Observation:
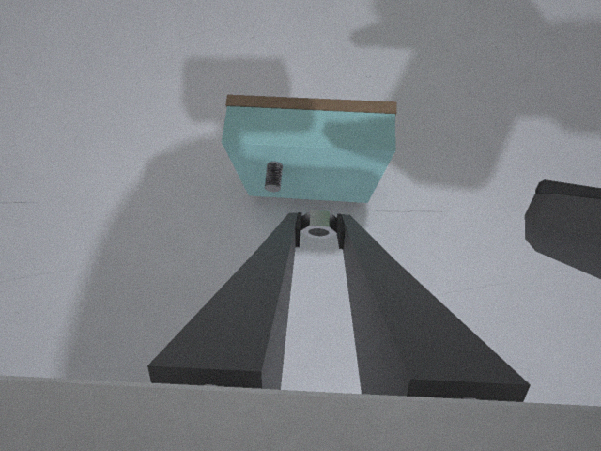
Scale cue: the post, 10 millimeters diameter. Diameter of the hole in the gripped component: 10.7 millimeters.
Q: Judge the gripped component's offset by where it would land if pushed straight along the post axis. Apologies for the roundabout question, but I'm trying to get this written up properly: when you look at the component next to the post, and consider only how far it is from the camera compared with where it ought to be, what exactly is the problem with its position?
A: It's too close to the camera
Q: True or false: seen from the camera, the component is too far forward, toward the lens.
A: True
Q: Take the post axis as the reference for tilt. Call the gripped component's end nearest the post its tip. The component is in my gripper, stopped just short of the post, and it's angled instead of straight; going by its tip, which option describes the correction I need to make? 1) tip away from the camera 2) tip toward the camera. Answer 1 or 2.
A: 2
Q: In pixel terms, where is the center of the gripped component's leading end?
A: (319, 216)
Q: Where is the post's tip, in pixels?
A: (272, 189)
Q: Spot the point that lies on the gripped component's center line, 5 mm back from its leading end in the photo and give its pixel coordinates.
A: (319, 225)
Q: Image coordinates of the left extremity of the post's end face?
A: (264, 188)
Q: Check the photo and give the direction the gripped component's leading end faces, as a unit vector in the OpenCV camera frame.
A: [0.08, -0.92, 0.38]
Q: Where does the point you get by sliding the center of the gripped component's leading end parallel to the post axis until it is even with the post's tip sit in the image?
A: (321, 177)
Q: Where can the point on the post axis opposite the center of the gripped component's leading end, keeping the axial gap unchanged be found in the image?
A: (268, 224)
